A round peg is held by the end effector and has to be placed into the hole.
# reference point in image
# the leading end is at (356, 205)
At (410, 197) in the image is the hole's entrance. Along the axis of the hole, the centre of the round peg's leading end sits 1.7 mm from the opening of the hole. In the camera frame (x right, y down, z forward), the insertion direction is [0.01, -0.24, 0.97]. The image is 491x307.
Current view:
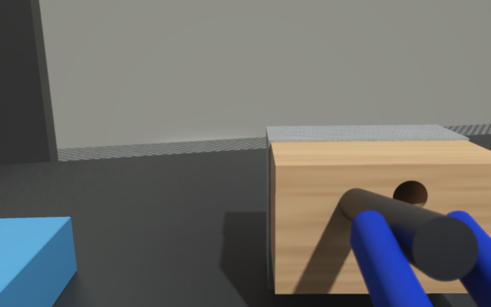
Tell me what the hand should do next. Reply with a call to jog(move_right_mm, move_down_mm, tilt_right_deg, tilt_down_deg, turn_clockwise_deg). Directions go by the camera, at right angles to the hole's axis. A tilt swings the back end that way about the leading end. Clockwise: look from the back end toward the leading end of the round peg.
jog(20.2, -2.6, 1, 14, 0)

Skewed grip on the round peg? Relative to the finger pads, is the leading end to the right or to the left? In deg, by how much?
2 degrees right
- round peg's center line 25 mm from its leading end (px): (374, 213)
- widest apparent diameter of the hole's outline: 36 px
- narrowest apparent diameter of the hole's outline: 32 px
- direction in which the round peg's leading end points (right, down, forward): [0.03, 0.01, 1.00]
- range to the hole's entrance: 17.4 cm
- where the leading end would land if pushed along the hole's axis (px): (355, 203)
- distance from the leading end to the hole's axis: 20.4 mm
